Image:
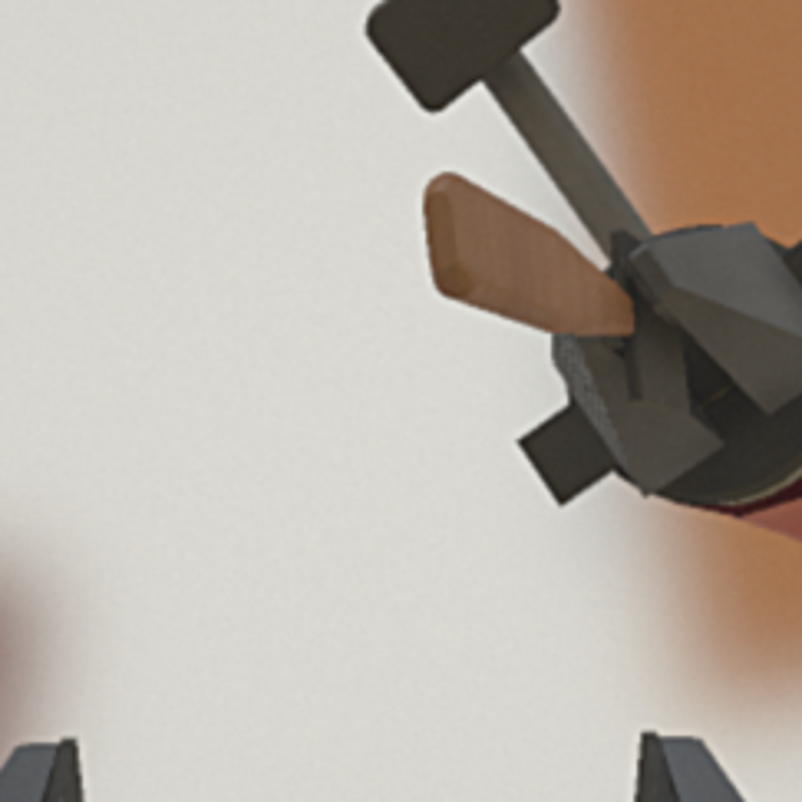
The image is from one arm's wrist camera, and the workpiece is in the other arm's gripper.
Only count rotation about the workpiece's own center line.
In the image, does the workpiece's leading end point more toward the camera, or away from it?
Toward
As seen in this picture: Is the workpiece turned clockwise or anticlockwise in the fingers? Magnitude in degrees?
Clockwise, 27°
